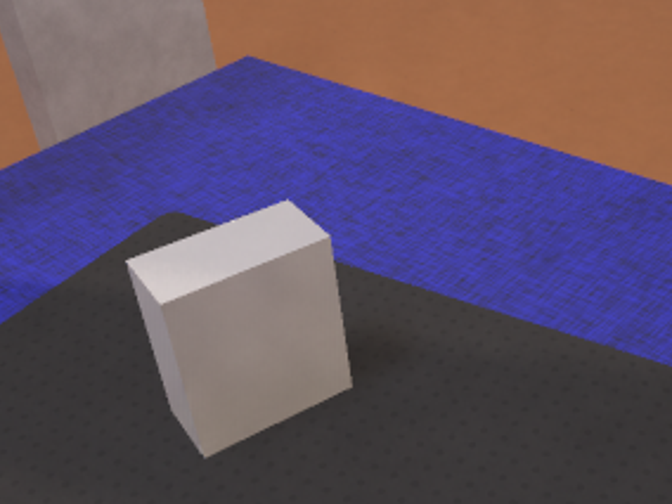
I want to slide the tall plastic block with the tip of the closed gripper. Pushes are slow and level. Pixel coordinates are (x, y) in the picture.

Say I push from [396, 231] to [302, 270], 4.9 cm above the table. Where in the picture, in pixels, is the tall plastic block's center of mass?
[246, 327]

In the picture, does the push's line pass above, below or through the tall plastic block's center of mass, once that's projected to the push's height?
Through it

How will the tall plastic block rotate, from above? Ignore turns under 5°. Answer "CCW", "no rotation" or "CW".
no rotation
